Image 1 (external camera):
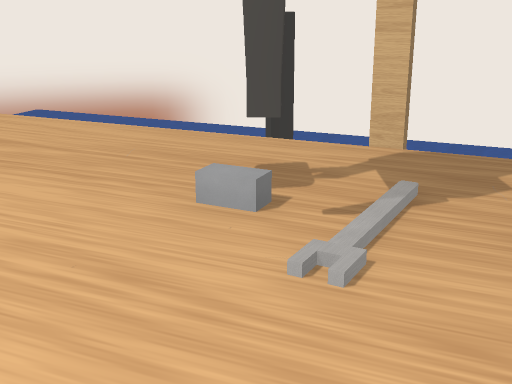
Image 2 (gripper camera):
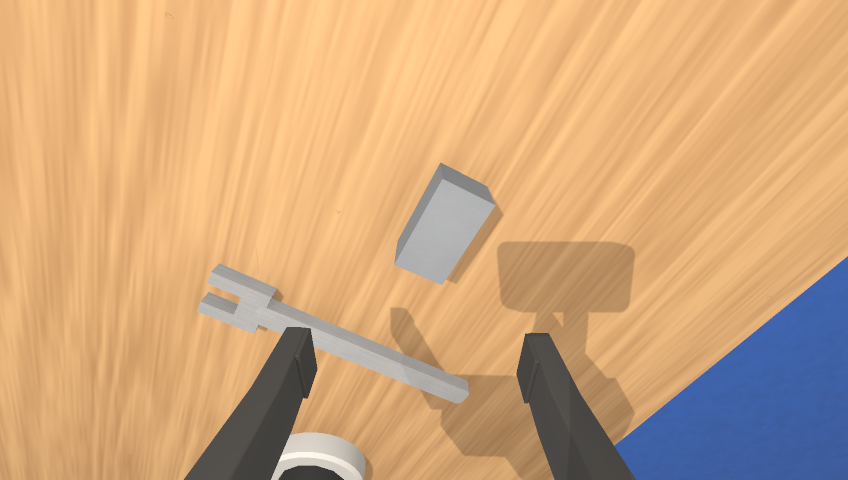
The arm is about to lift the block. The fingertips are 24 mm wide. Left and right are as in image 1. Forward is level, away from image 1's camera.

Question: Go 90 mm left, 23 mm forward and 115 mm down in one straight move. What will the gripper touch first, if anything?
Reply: The table
